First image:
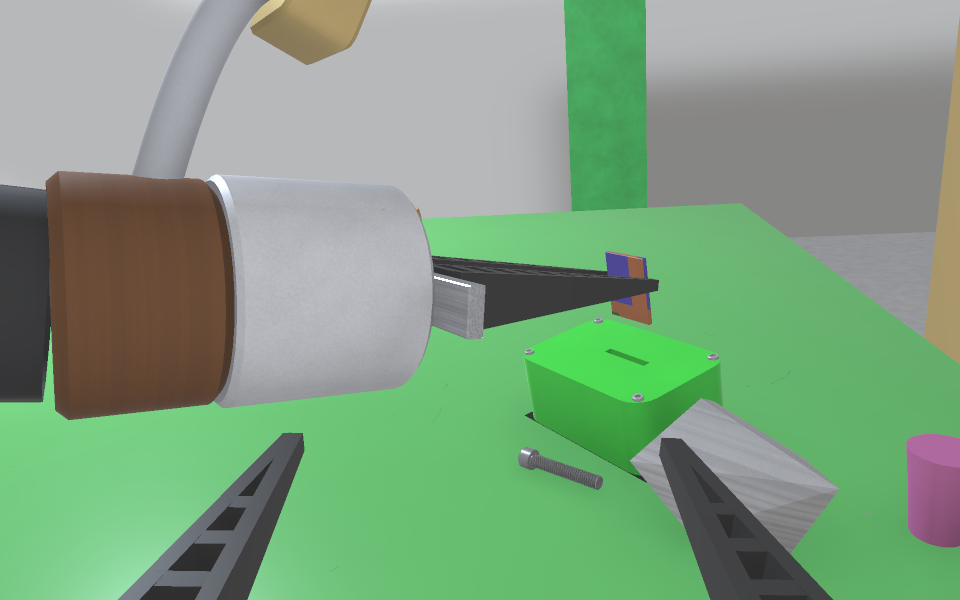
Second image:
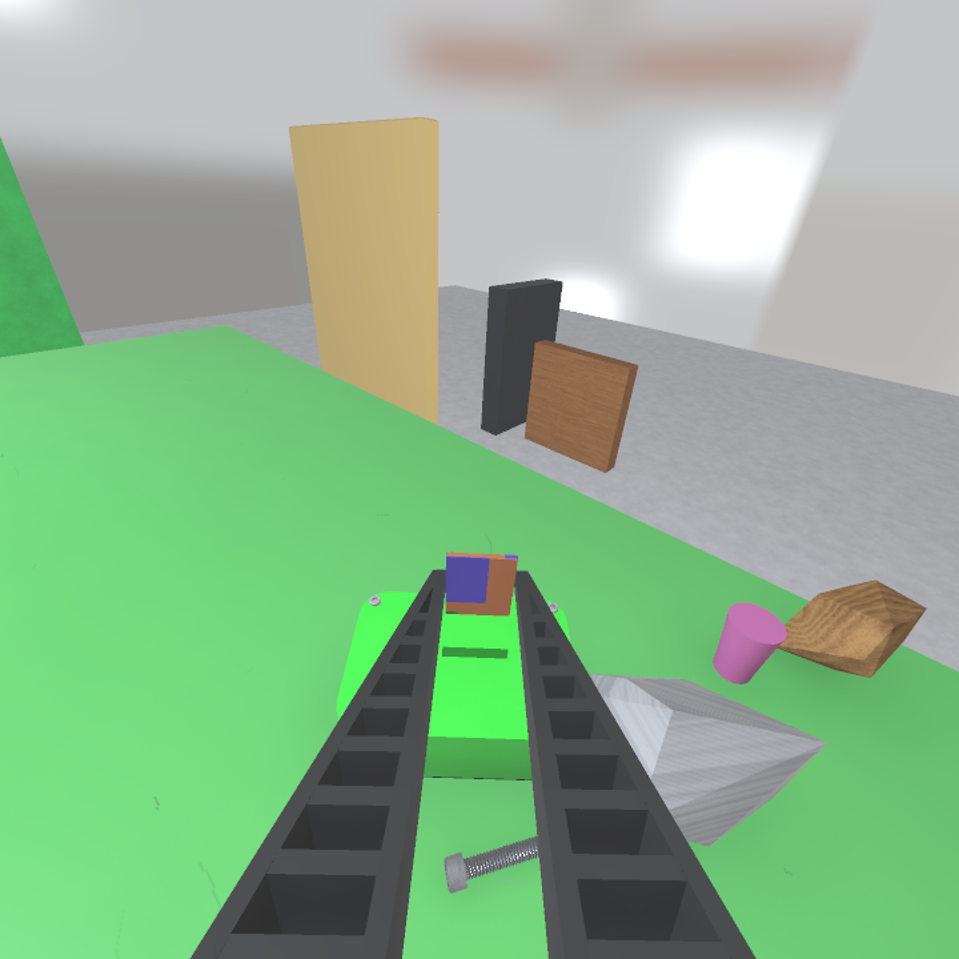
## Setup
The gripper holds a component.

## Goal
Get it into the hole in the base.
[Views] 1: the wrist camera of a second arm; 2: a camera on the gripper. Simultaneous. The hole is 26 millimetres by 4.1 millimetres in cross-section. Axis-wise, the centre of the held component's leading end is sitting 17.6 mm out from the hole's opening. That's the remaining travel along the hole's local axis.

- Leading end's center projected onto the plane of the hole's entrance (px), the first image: [635, 352]
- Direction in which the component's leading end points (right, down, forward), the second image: [-0.05, 0.78, 0.62]
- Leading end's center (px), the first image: [631, 318]
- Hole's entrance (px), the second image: [475, 652]
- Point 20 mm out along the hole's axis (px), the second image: [477, 622]
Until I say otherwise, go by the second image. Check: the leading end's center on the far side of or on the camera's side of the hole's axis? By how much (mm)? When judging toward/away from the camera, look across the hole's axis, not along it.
Far side, 6 mm
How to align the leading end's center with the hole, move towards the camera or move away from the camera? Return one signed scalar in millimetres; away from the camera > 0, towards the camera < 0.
-6
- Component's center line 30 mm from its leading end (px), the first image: [625, 258]
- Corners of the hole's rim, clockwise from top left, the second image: [442, 646], [508, 649], [508, 658], [441, 656]
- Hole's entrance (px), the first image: [626, 356]
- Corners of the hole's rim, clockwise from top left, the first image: [604, 351], [610, 348], [649, 362], [643, 365]
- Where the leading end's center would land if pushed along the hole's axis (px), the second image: [475, 639]
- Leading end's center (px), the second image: [477, 613]
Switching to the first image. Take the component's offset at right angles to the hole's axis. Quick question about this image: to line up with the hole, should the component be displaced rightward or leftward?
It should be displaced leftward.
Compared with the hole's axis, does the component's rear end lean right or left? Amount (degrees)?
0 degrees
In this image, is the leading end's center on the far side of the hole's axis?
Yes
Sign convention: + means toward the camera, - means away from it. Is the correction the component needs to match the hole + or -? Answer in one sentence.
The correction is +.
